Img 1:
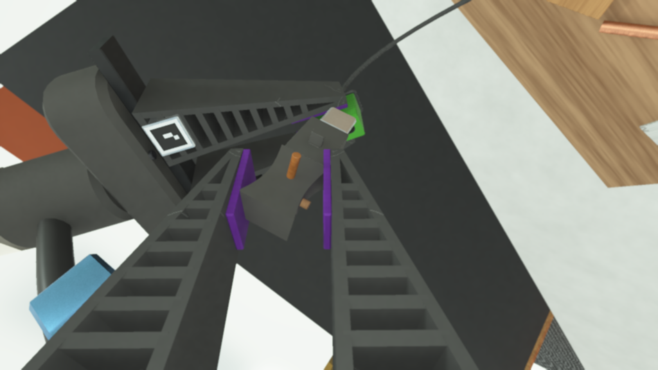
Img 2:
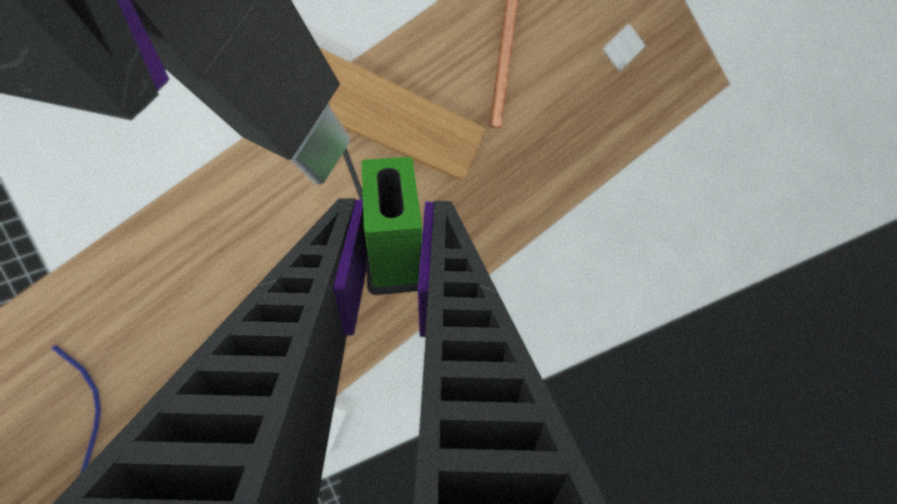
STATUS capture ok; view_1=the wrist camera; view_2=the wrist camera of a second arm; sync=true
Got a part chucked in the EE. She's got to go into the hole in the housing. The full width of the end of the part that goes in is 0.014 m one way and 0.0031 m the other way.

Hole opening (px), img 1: [339, 132]
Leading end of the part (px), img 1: [343, 115]
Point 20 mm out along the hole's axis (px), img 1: [342, 157]
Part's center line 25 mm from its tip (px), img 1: [322, 141]
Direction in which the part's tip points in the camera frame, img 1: [0.37, -0.59, 0.72]
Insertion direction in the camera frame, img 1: [-0.04, -0.69, 0.72]
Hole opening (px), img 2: [390, 191]
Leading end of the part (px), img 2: [331, 159]
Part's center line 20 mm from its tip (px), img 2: [292, 111]
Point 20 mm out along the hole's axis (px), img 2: [384, 120]
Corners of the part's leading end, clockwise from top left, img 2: [341, 133], [352, 138], [322, 186], [311, 180]
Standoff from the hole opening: 0.0055 m
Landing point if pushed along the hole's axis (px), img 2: [335, 177]
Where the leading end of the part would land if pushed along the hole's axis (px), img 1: [342, 108]
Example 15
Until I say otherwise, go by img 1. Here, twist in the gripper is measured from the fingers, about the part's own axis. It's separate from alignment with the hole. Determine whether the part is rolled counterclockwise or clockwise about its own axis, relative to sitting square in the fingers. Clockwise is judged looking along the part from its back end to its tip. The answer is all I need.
Clockwise
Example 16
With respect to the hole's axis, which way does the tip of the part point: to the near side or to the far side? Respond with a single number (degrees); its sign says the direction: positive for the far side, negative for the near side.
+8
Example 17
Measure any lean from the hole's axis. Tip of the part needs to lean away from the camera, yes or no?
No
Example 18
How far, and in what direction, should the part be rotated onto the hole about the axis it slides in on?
38 degrees counterclockwise
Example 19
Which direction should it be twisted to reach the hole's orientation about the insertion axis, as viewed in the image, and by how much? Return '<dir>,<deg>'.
counterclockwise,38
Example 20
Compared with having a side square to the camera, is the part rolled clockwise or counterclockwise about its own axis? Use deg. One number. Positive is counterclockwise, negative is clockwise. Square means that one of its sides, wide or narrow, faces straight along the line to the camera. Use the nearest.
+15
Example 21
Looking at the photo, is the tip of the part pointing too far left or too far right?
It's pointing too far right.
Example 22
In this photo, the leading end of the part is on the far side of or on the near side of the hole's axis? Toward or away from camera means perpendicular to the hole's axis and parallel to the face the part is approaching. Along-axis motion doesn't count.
Near side
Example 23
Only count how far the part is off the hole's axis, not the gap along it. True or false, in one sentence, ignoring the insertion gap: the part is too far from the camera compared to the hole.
False, it is not too far from the camera.
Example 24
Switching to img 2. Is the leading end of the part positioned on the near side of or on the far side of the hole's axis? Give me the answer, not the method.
Far side
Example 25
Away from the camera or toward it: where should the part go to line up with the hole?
Toward it
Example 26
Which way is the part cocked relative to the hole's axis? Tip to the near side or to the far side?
Far side
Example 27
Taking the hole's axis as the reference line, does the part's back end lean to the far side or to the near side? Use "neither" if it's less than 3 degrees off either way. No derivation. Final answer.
Near side
